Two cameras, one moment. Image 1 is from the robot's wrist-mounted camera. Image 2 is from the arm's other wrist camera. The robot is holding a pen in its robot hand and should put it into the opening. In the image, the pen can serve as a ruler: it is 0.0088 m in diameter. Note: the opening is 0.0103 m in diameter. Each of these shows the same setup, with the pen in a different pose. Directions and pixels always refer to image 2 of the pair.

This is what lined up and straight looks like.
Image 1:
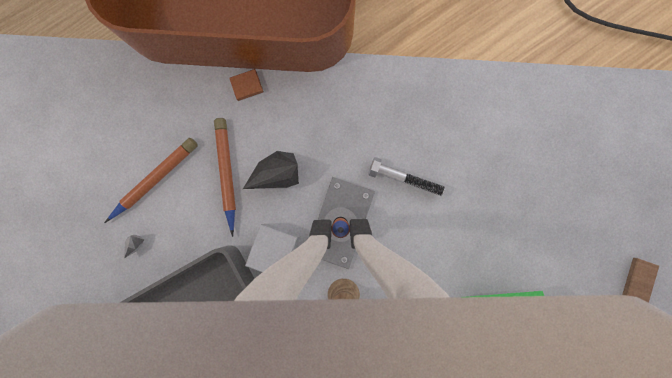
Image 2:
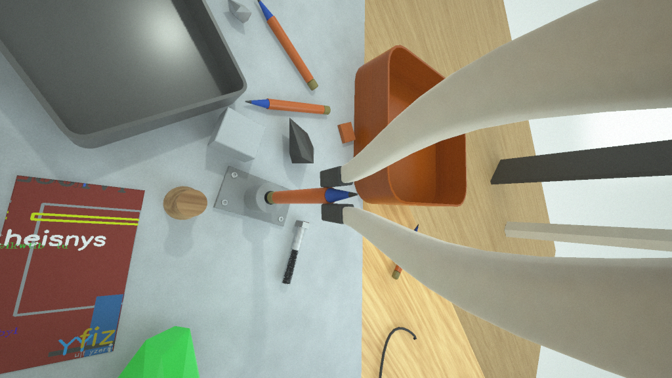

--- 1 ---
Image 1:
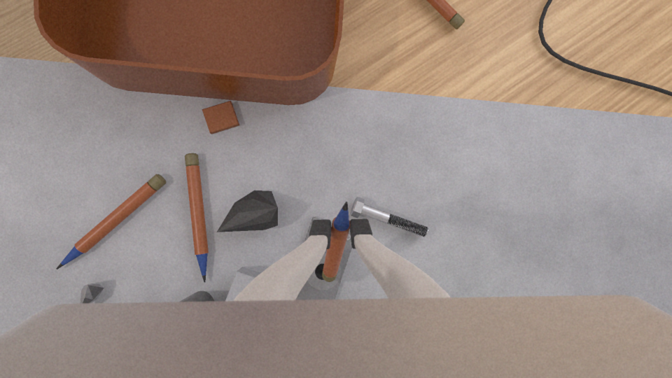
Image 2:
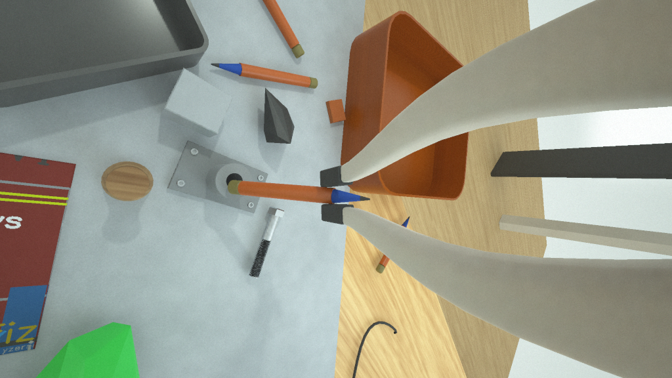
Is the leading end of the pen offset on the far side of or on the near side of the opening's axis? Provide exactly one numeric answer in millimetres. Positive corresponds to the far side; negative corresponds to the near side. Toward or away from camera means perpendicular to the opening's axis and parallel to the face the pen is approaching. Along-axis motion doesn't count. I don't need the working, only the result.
-2
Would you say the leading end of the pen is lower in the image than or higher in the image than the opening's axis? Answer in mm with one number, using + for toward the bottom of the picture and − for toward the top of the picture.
+4
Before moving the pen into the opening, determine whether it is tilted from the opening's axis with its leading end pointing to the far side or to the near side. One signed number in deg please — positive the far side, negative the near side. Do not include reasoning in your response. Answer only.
-29.3
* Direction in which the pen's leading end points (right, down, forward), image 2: [-0.93, -0.07, 0.35]

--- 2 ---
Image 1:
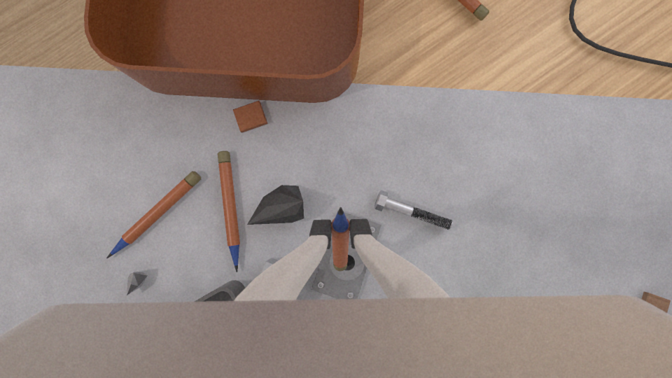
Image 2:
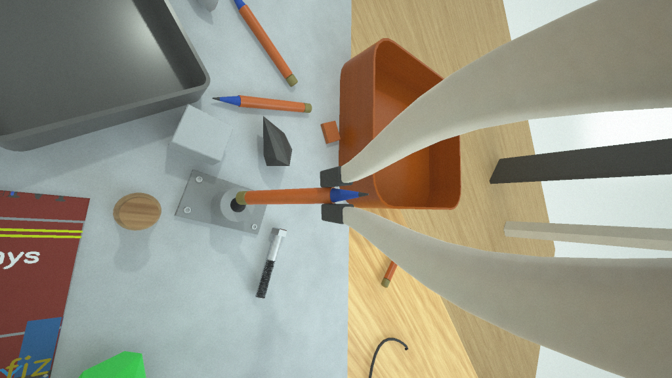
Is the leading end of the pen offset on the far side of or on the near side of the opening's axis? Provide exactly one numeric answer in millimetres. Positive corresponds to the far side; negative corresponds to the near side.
-1
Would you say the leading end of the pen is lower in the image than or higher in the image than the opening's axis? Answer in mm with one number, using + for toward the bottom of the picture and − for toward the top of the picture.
-4
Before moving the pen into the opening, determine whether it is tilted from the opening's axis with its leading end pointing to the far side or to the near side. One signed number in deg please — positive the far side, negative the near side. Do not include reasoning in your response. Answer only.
-23.2
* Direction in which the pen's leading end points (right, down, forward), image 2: [-0.89, 0.04, 0.45]

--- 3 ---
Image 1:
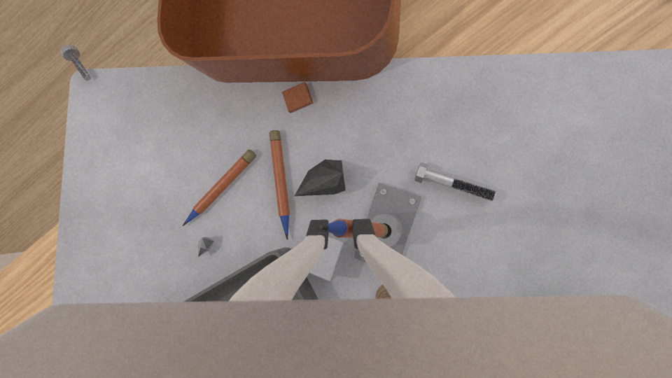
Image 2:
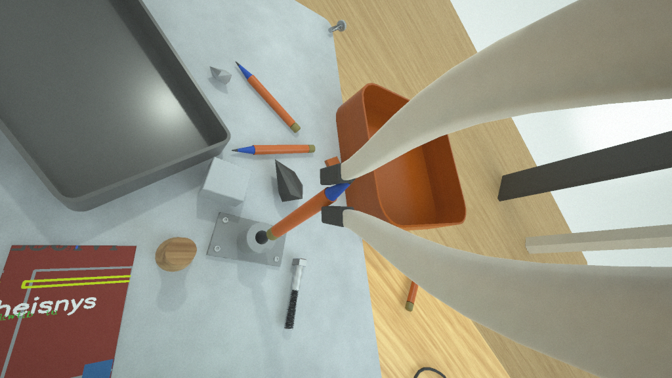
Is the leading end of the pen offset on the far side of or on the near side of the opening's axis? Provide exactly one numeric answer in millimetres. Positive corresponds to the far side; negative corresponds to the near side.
+1
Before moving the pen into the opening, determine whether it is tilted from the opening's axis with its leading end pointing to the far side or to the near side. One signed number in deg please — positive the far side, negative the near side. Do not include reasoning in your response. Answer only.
-6.1
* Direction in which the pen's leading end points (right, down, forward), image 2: [-0.62, 0.44, 0.65]
